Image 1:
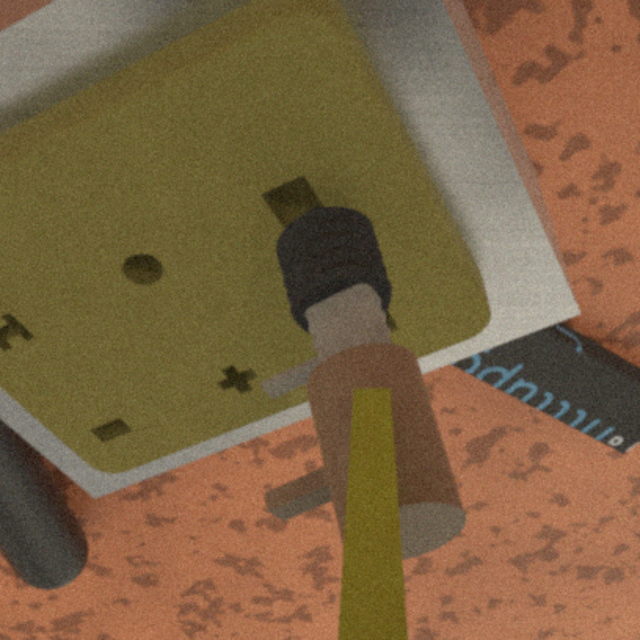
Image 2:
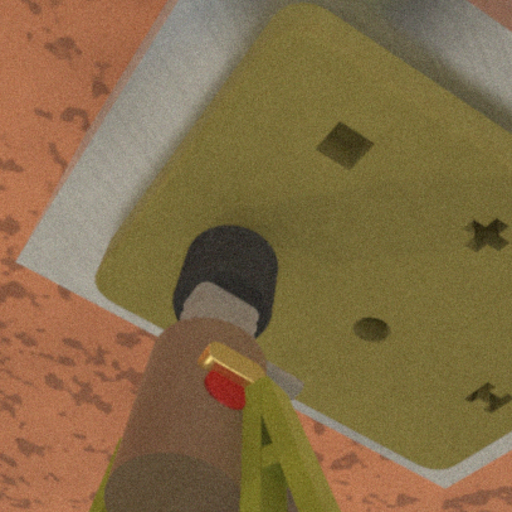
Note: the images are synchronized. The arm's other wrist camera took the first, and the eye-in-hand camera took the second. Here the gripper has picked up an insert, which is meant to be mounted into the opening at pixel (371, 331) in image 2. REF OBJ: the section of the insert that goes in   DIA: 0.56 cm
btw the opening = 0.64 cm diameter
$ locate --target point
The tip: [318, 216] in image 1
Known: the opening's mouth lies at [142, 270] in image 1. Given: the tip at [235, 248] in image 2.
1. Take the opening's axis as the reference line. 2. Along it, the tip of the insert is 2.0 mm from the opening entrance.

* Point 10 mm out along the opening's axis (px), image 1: [139, 313]
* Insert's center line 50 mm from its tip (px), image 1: [397, 505]
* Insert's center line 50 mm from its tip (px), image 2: [181, 478]
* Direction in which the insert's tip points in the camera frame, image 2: [0.10, -0.48, 0.87]
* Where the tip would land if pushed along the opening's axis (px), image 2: [237, 240]
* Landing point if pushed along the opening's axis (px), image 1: [317, 208]
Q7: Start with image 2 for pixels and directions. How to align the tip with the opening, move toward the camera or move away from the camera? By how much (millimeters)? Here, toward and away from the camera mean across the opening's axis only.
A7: Away, 17 mm
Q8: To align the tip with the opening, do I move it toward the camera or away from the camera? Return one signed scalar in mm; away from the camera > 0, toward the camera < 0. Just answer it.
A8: 17
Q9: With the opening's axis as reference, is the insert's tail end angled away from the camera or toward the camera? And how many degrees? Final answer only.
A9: Toward, 12°
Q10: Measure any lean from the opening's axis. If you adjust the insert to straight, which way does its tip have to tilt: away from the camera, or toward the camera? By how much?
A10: Toward the camera, 12 degrees
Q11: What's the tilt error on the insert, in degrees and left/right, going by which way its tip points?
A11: 2° left
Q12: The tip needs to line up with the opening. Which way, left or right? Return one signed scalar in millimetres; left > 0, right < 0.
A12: -25
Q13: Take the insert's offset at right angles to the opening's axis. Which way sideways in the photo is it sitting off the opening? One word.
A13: left
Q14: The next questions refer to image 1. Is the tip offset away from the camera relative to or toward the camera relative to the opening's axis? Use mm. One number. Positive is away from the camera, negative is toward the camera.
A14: -13
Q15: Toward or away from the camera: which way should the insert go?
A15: Away from the camera
